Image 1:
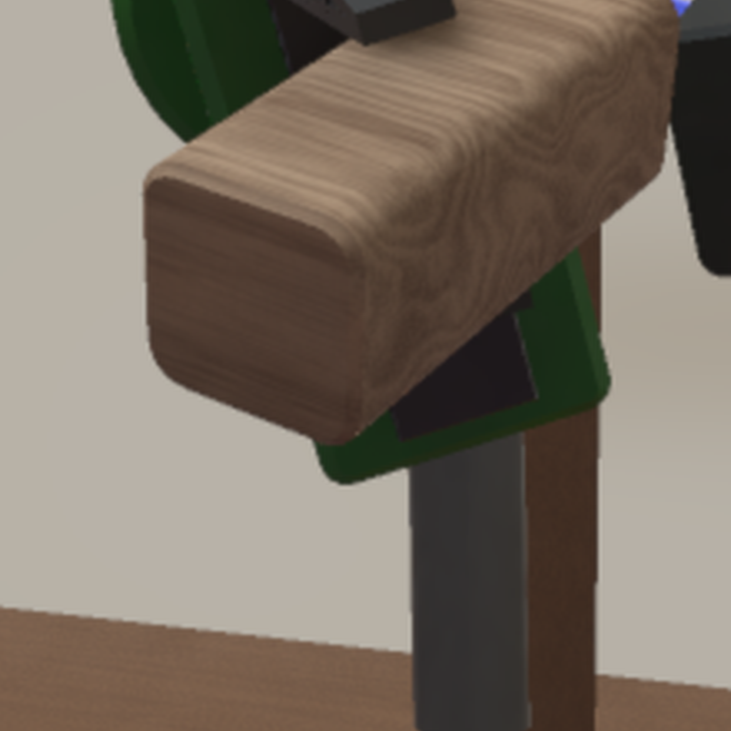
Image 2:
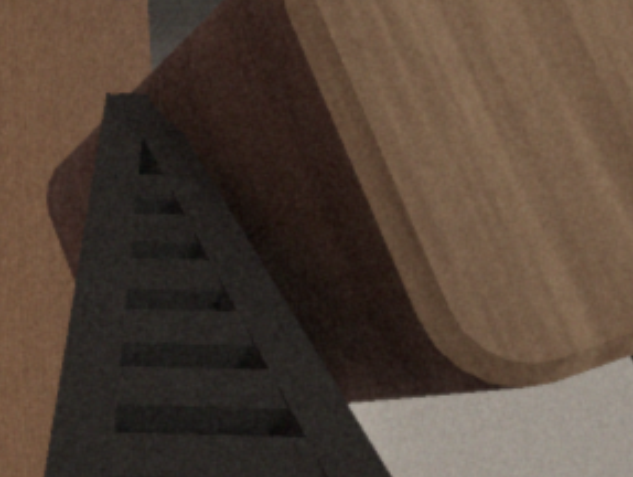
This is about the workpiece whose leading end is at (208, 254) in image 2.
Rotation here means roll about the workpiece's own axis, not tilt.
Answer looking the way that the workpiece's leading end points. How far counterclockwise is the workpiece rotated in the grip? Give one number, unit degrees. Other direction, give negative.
20

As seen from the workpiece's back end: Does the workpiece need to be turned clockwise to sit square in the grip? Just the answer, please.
Yes
